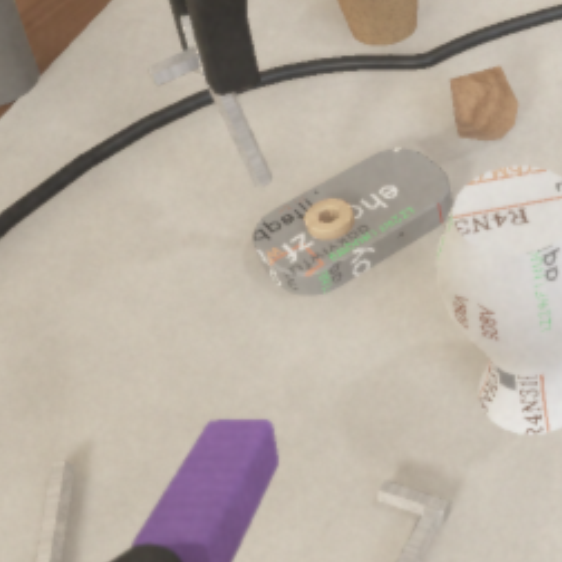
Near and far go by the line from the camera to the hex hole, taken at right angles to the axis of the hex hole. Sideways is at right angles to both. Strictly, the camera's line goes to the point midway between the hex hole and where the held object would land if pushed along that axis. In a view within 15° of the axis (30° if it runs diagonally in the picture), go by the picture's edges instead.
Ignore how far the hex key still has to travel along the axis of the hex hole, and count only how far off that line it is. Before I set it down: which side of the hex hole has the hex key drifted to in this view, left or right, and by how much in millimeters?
Left, 12.9 millimeters

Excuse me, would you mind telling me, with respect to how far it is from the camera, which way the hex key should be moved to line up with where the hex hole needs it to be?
Nearer the camera

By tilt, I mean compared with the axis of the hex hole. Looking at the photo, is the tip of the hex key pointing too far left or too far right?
It's pointing too far right.

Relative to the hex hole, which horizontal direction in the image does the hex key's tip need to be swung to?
Left

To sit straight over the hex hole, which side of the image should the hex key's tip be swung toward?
Left

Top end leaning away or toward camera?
away

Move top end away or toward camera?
toward
